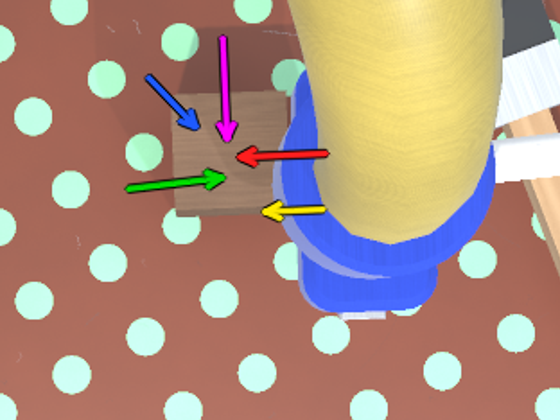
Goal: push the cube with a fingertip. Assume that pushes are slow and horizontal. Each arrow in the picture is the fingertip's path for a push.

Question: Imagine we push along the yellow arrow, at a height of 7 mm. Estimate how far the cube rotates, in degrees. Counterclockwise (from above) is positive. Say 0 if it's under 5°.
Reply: -8
